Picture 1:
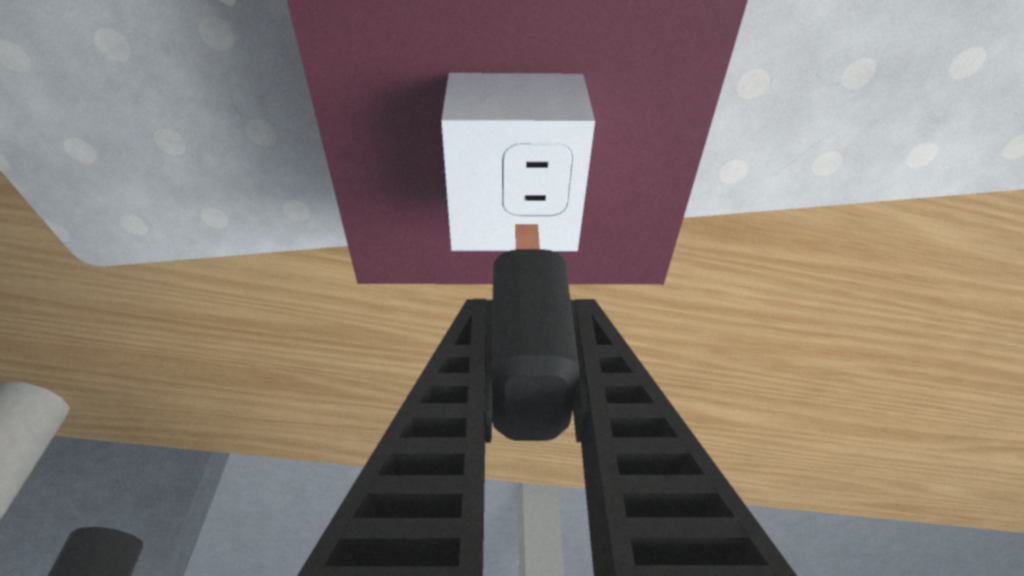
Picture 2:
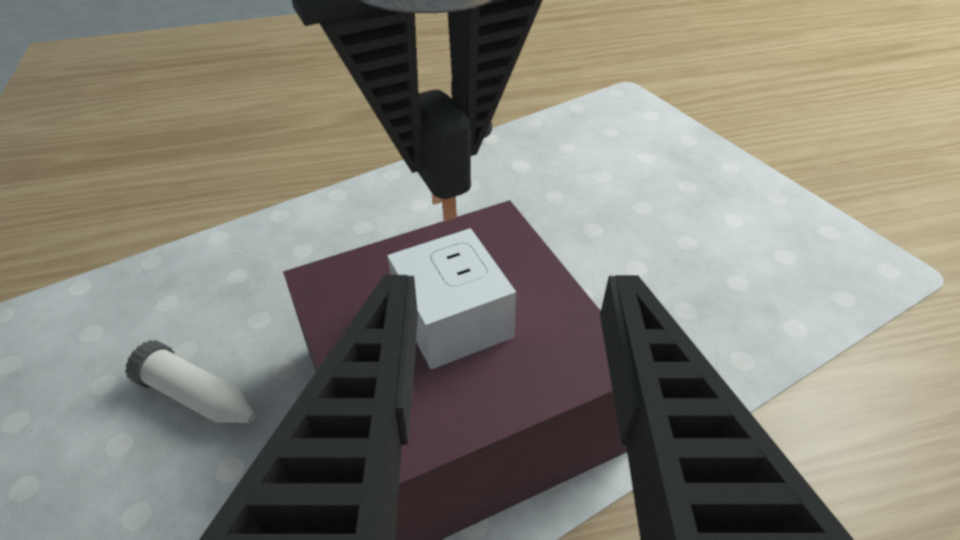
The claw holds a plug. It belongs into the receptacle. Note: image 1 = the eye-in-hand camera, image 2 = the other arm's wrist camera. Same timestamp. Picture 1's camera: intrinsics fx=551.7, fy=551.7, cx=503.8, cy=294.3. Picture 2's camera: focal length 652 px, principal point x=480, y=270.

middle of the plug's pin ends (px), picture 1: x=525, y=242
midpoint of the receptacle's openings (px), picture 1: x=536, y=181
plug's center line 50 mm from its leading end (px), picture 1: x=532, y=392
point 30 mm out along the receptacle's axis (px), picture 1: x=541, y=239
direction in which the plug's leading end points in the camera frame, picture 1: [-0.01, -0.72, 0.69]
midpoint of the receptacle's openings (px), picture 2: x=458, y=263
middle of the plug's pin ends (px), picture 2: x=444, y=210
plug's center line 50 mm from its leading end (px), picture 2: x=438, y=116
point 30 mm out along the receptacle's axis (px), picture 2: x=456, y=217
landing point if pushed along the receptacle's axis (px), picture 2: x=448, y=264
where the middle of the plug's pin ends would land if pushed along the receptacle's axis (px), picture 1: x=522, y=176
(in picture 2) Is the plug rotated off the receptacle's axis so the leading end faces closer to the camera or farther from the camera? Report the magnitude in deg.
farther, 1°
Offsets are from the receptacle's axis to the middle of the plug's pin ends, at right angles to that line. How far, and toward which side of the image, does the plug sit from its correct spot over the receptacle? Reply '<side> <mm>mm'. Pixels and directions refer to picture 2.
left 5.2mm
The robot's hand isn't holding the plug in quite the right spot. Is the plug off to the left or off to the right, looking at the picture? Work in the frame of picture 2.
It's off to the left.
